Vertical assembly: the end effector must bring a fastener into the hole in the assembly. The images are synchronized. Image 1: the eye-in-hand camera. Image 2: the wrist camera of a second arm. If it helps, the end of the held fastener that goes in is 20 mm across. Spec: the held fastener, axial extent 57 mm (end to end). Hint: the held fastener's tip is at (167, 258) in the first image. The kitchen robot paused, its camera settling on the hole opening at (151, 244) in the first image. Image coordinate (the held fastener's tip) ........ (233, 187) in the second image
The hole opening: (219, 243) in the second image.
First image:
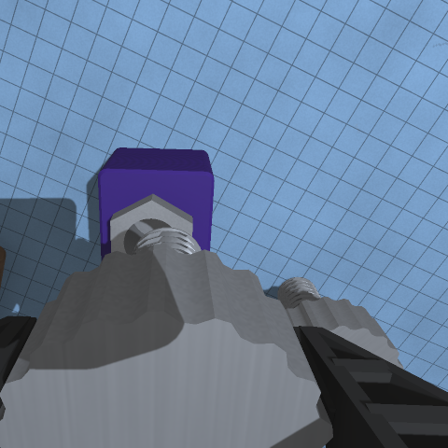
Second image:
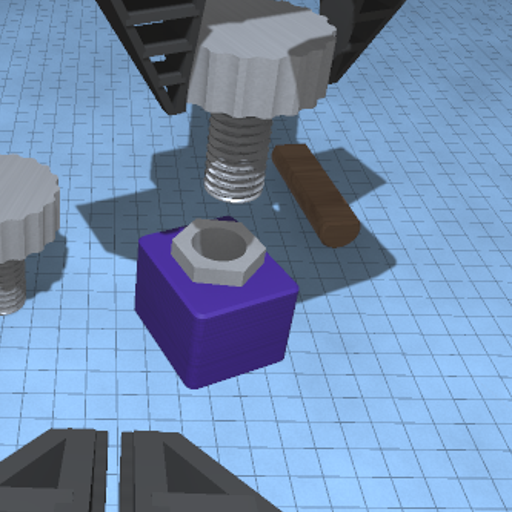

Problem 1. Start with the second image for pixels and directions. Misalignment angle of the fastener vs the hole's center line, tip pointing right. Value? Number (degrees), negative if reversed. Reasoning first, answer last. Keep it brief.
Tip at (233, 187)
50 mm back along its center line: (249, 46)
If it were straight, that would be at (253, 46)
The difference has a component of 3.3 px left
At about 3.44 px/mm, that's 3.3 / 3.44 = 1.0 mm
Its tail end leans asin(1.0 / 50) = 1° that way, so its tip points right
So: 1
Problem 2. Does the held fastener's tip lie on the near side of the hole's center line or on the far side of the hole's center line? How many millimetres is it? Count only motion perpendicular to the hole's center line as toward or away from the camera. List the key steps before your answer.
The second image: tip at (233, 187), hole at (219, 243)
The first image: tip at (167, 258), hole at (151, 244)
Let g be the gap along the axis, d the offset away from the second image's camera, and s the offset to the right in the second image
s ≈ 2.1 mm
In the second image it looks 19.0 mm out along the axis: 0.8 g + 0.6 d = 19.0
In the first image it looks 5.0 mm across the axis (right is positive): -0.45 d - 0.89 s = 5.0
Solving: g = 35.2 mm, d = -15.3 mm
So: Near side, 15.3 mm
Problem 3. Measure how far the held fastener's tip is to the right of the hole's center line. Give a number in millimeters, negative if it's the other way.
2.1
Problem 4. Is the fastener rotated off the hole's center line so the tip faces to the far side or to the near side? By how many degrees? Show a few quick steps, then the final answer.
Tip at (233, 187)
50 mm back along its center line: (249, 46)
If it were straight, that would be at (253, 46)
The difference has a component of 0.7 px to the near side
At about 1.32 px/mm, that's 0.7 / 1.32 = 0.5 mm
Its tail end leans asin(0.5 / 50) = 1° that way, so its tip points to the far side
So: Far side, 1 degree
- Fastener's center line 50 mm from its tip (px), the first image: (162, 412)
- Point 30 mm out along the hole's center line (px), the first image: (143, 289)
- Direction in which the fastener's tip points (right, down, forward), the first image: [0.01, -0.34, 0.94]
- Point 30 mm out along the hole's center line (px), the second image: (228, 176)
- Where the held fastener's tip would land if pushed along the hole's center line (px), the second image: (221, 270)
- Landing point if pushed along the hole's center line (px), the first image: (171, 210)
